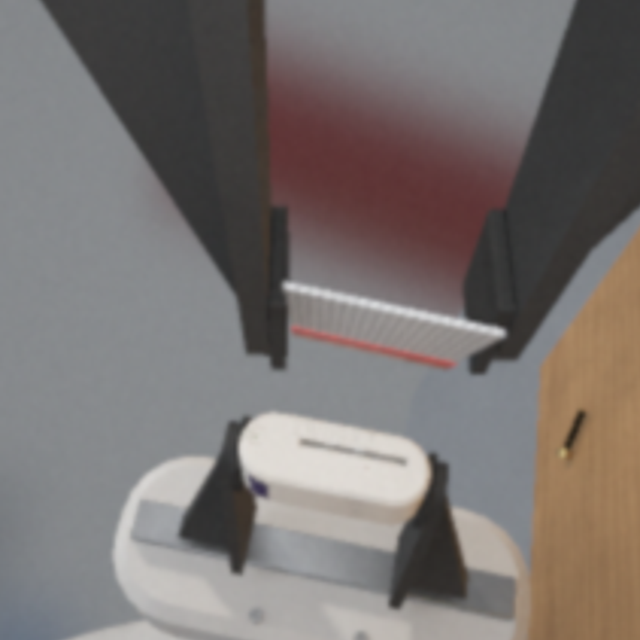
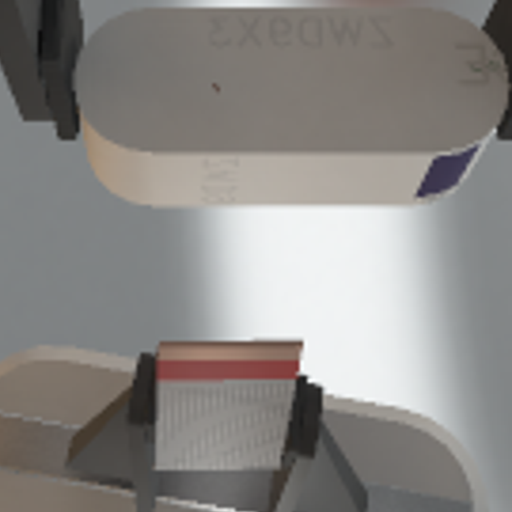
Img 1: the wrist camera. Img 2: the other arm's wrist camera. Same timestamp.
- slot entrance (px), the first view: (353, 451)
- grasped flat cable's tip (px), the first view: (369, 349)
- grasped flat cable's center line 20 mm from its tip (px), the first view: (378, 333)
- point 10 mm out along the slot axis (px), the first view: (356, 435)
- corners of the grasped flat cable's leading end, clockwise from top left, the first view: (294, 328), (447, 362), (446, 370), (292, 335)
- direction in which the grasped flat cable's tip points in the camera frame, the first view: [0.05, 0.17, 0.98]
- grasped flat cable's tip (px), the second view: (230, 343)
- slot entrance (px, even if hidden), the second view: (243, 124)
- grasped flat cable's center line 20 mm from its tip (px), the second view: (223, 408)
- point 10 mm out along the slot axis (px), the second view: (240, 157)
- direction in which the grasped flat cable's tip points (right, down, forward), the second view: [0.04, -0.75, -0.66]
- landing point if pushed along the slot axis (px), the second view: (251, 197)
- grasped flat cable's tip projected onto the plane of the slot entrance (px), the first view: (343, 488)

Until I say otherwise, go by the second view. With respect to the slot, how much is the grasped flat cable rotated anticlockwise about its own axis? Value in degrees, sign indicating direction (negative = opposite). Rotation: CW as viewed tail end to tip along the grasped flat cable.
-2

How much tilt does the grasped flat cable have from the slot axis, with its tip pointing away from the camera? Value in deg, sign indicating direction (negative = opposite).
+21

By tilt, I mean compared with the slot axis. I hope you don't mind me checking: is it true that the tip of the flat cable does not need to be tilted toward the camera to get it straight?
No

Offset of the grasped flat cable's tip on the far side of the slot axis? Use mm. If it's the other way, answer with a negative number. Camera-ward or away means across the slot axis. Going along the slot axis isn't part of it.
-8.7

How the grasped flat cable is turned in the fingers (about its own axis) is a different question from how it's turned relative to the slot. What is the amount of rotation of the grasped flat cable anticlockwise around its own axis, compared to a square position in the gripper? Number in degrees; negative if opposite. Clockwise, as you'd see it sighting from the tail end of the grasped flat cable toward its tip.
-12
